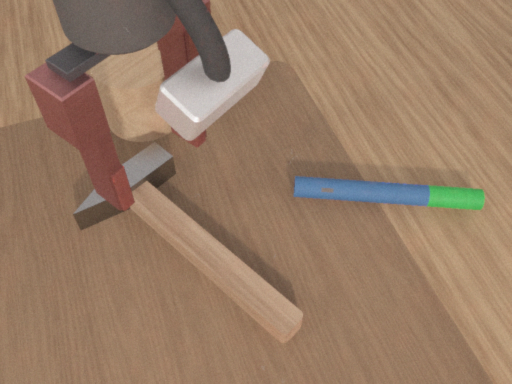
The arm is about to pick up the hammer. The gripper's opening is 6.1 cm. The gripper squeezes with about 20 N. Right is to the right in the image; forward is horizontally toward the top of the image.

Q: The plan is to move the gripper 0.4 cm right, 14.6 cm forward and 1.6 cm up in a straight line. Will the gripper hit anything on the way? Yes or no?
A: Yes
